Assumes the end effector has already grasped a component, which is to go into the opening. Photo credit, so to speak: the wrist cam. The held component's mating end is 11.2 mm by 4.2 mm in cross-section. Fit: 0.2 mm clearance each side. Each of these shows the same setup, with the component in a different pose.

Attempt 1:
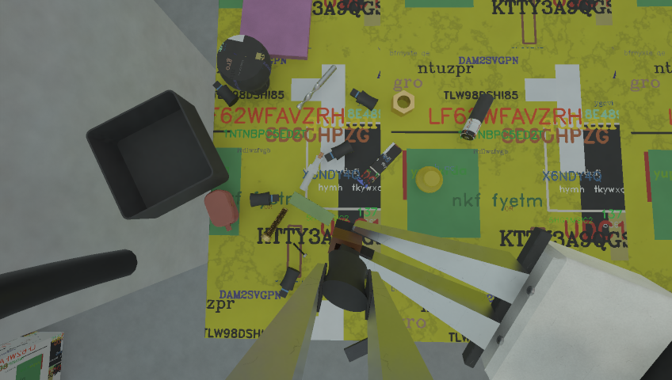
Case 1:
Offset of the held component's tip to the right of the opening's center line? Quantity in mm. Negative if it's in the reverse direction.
2.4
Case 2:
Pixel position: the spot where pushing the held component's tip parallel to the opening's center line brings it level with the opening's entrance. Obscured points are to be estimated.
(348, 249)
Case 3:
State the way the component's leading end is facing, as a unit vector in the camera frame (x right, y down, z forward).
[0.09, -0.23, 0.97]

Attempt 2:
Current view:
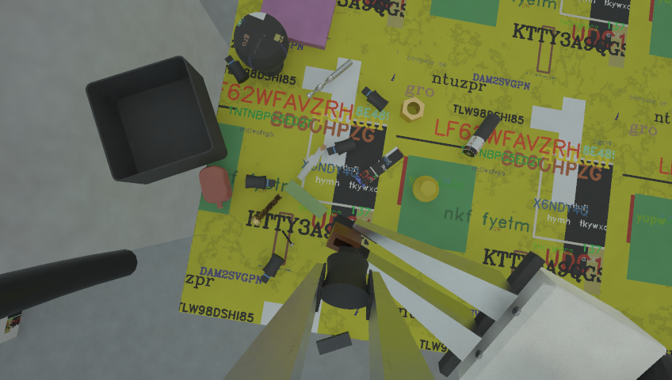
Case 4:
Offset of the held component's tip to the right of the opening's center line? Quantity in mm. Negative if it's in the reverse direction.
3.5
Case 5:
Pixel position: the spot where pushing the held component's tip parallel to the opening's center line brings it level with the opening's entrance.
(349, 248)
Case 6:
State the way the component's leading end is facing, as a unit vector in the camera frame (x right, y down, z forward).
[0.09, -0.24, 0.97]

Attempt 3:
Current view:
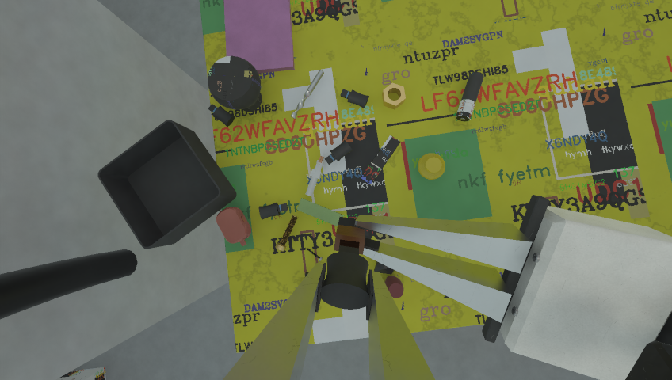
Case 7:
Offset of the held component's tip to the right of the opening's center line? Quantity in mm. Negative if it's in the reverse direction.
0.0
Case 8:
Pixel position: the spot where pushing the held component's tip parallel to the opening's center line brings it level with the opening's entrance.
(349, 244)
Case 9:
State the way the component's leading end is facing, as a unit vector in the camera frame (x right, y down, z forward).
[0.09, -0.24, 0.97]

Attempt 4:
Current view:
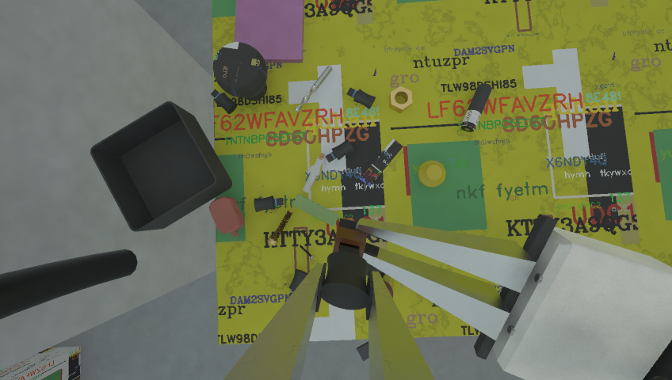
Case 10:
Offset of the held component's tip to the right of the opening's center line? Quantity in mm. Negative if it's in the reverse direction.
0.0
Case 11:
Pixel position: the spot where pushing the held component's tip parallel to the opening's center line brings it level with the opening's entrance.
(349, 248)
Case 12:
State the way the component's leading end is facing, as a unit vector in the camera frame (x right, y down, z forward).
[0.09, -0.24, 0.97]

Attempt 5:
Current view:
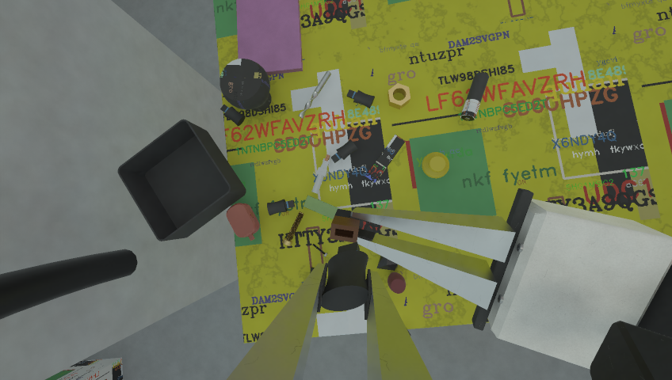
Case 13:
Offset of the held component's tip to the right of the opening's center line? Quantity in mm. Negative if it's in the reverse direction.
4.8
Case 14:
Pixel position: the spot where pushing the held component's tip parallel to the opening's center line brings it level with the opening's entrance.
(351, 234)
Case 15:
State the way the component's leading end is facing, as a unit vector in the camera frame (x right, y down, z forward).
[0.09, -0.30, 0.95]

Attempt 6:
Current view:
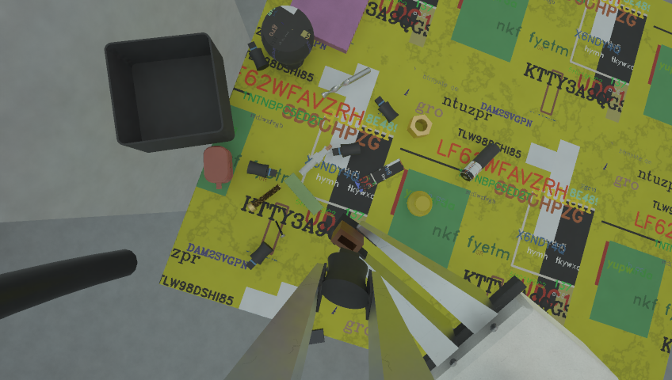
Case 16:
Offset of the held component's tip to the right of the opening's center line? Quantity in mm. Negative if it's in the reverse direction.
1.7
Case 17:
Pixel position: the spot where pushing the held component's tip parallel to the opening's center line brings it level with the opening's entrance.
(349, 244)
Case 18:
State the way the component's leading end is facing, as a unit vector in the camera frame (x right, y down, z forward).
[0.09, -0.17, 0.98]

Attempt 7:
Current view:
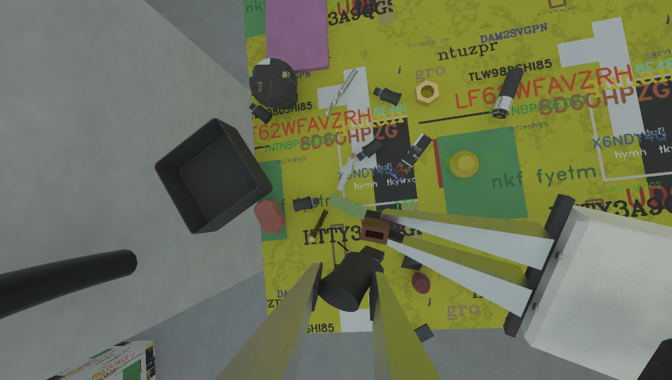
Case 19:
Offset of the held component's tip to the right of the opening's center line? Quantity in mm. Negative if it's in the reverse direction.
2.0
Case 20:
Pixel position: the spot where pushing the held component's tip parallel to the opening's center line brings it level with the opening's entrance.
(377, 233)
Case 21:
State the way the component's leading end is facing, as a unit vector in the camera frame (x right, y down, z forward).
[0.50, -0.25, 0.83]

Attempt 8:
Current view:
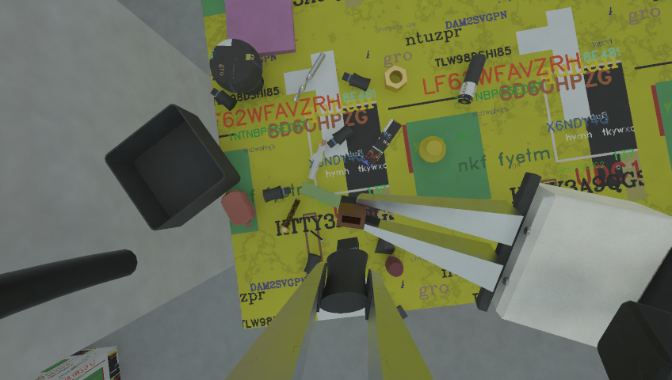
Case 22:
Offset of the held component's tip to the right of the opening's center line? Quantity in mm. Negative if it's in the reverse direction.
-0.2
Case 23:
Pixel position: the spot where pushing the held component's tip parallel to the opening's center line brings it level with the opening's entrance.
(350, 225)
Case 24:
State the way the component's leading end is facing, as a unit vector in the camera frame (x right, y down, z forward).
[0.09, -0.43, 0.90]
